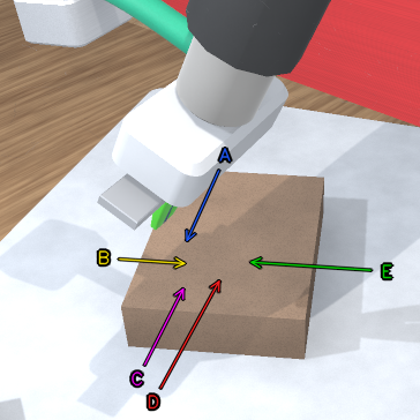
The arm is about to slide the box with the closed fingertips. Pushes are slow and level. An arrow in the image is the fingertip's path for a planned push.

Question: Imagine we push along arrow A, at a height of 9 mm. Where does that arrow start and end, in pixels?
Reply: From (218, 170) to (187, 240)

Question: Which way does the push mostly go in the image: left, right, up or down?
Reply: down

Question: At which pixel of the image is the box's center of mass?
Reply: (234, 254)

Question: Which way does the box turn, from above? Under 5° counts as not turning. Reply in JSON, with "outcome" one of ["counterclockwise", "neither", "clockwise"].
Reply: {"outcome": "counterclockwise"}
